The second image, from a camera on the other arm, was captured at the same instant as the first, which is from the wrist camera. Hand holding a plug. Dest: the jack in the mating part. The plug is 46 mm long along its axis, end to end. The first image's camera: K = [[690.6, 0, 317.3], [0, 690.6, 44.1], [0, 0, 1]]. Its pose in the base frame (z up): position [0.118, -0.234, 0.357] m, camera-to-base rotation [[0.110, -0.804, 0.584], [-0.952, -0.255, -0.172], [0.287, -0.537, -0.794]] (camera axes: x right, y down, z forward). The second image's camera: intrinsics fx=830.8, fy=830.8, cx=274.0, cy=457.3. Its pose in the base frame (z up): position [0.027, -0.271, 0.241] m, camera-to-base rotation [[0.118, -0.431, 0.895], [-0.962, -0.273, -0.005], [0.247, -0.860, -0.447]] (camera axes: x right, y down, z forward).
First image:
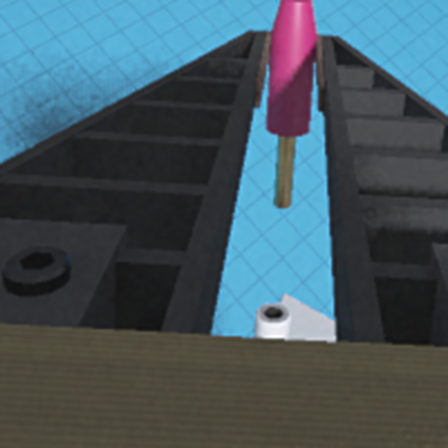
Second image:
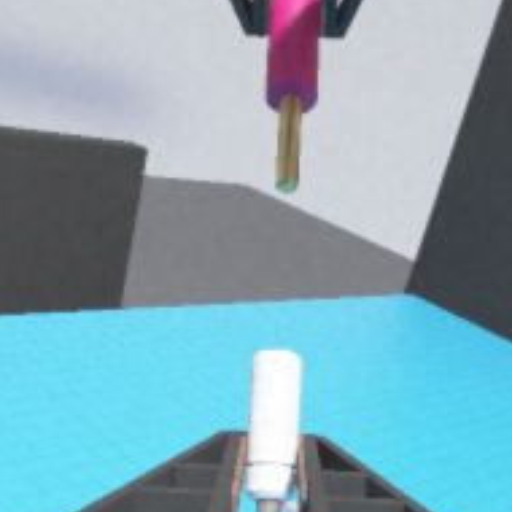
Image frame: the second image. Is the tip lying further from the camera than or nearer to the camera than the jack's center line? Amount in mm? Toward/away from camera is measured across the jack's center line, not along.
3.7 mm nearer
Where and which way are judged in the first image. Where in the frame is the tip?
[282, 206]
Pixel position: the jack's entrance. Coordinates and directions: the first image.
[273, 313]
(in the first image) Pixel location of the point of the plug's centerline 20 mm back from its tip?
[288, 119]
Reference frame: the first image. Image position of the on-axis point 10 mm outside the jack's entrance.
[276, 275]
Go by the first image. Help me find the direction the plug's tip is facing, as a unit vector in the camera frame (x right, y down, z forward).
[-0.07, 0.96, 0.26]
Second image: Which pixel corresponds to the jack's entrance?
[276, 358]
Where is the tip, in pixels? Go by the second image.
[286, 189]
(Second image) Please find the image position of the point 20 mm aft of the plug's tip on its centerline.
[291, 89]
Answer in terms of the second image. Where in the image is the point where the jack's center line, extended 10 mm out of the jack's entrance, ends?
[279, 303]
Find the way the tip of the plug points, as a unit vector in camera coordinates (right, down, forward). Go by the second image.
[-0.05, 0.97, -0.23]
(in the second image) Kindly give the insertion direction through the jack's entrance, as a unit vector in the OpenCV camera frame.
[-0.05, 0.97, -0.23]
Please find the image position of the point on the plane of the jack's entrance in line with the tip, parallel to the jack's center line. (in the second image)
[278, 350]
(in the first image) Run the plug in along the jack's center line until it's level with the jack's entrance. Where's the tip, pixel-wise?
[274, 323]
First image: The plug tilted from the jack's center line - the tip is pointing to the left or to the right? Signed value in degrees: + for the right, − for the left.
0
